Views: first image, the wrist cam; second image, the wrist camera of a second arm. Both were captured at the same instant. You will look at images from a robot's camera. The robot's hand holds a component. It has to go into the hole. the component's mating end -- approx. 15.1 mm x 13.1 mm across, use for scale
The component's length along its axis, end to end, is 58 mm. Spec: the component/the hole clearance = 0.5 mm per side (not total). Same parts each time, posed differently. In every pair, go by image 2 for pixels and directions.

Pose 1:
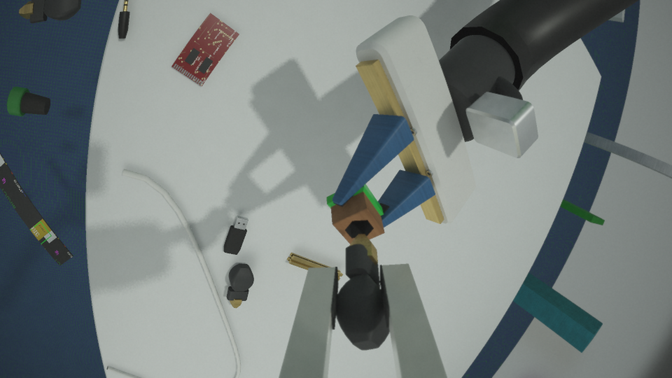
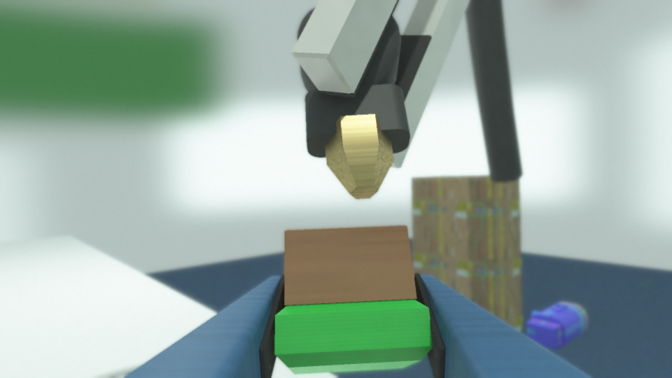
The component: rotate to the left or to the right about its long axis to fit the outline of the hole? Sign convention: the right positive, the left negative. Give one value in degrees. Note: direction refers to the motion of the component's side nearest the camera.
2
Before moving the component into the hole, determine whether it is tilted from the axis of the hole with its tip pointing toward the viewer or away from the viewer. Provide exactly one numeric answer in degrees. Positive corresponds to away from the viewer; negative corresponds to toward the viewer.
-5
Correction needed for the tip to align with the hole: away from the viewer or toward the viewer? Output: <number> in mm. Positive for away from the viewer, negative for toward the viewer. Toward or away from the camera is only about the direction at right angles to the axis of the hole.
1.7

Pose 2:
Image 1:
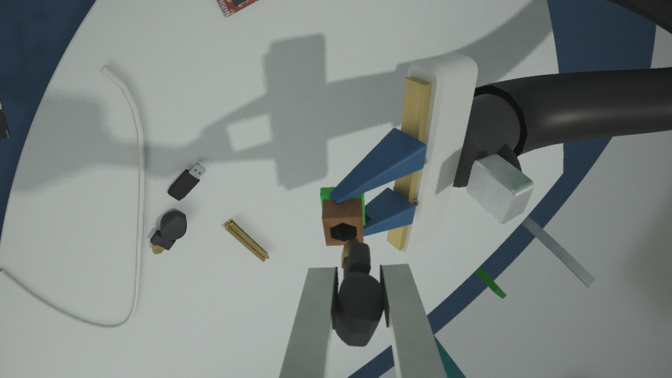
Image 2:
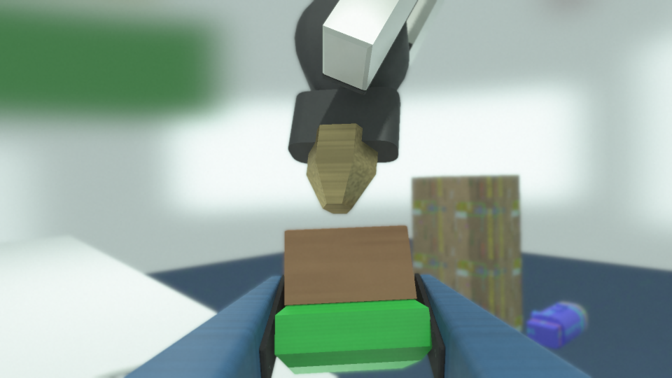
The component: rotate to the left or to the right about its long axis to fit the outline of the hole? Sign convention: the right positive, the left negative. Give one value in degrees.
14
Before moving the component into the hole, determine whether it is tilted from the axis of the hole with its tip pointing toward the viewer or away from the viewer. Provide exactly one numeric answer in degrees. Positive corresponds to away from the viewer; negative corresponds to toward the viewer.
0
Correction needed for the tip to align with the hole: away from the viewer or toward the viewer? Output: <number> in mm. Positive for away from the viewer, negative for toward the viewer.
5.9

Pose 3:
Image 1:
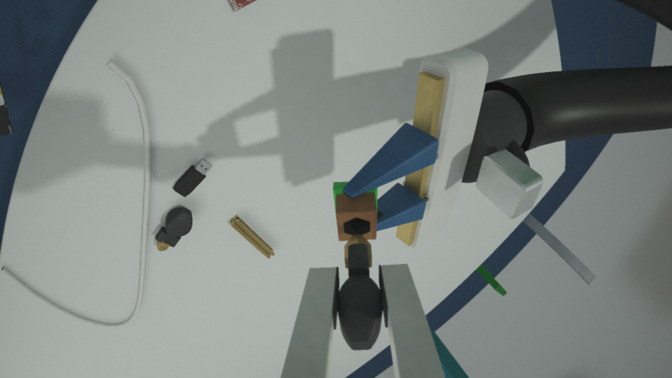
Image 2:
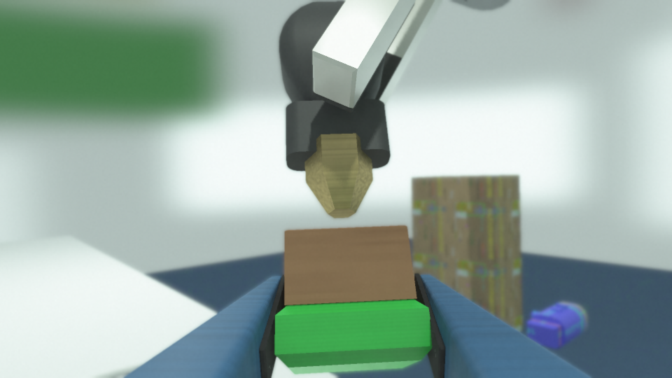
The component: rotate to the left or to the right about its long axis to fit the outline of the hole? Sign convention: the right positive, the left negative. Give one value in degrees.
0
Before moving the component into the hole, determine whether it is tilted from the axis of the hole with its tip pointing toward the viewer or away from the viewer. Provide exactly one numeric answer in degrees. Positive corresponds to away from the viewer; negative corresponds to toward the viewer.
0
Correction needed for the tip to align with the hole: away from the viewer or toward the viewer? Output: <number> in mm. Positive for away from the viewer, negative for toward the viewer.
0.0

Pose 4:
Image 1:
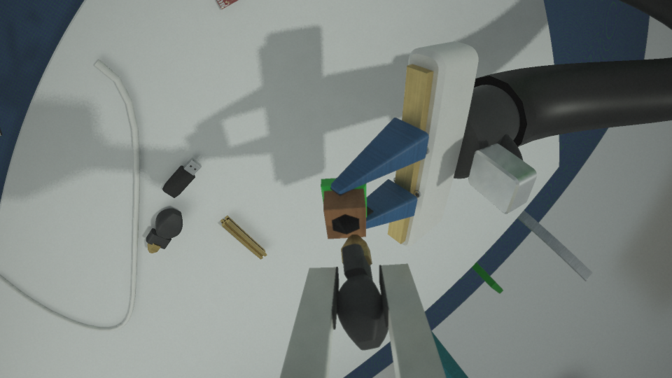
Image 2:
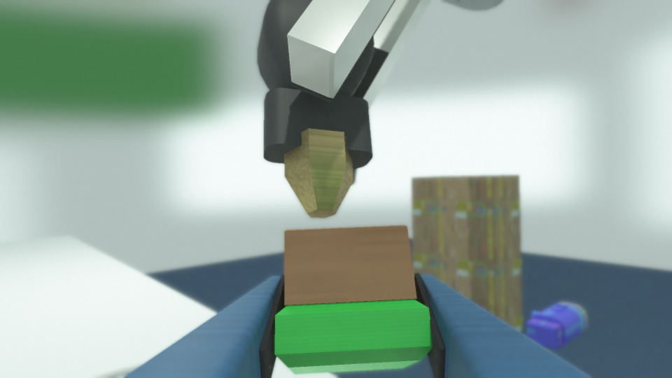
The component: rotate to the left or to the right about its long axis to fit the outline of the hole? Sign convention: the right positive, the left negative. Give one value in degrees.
-15
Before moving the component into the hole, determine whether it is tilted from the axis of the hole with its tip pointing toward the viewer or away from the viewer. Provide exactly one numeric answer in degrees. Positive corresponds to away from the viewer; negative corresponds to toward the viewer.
3
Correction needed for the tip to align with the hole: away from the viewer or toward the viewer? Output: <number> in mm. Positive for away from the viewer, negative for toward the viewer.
4.0
